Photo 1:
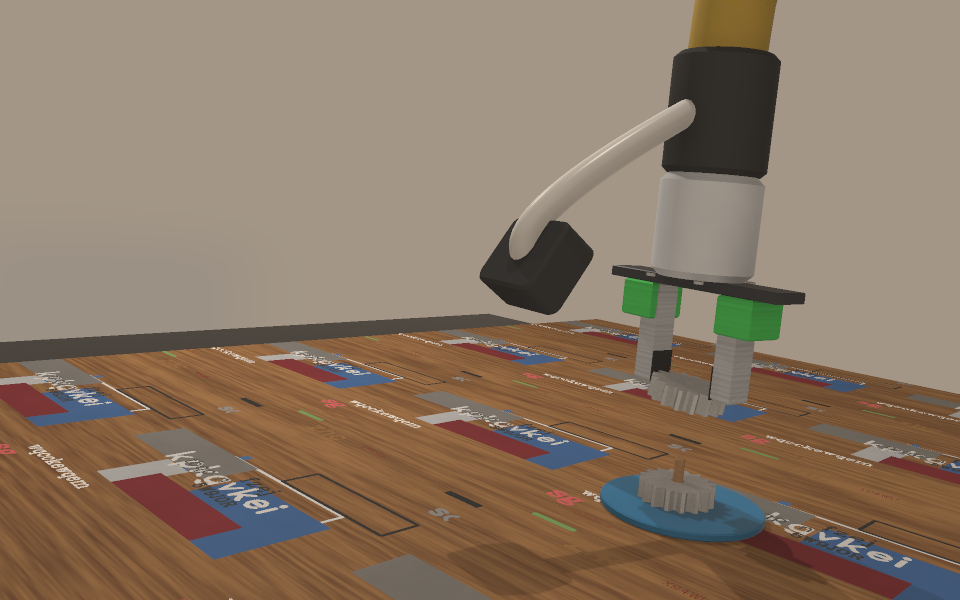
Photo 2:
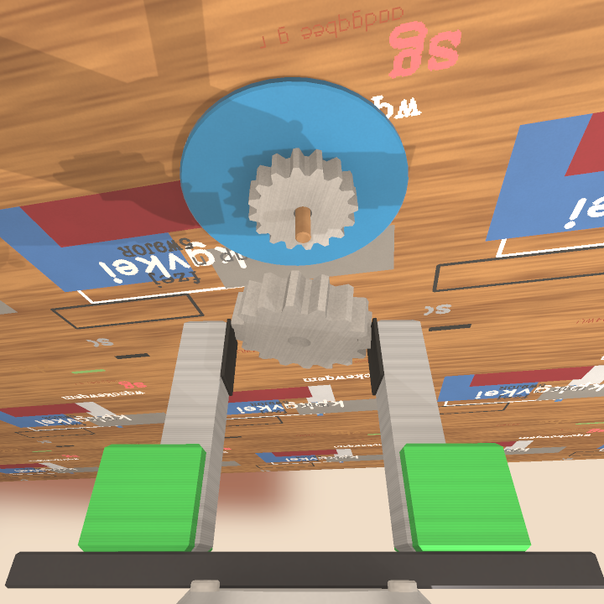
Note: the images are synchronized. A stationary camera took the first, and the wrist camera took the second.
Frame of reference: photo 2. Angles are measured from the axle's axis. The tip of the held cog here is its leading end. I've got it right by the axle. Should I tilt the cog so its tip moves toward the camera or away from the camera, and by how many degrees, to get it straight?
Tip away from the camera, 3°
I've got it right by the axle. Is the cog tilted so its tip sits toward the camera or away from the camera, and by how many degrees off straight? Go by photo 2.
Tip toward the camera, 3°
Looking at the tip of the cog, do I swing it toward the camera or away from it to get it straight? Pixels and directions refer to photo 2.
Away
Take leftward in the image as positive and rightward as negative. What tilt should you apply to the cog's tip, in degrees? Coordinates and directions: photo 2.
8°
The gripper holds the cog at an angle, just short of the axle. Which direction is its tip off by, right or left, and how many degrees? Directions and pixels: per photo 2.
Right, 8 degrees
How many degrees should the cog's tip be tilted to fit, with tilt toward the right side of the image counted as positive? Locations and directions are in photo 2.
-8°
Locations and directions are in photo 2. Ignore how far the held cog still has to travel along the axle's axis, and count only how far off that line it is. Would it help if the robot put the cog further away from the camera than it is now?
Yes
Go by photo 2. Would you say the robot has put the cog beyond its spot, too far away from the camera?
No
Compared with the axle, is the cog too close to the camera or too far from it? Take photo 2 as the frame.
Too close
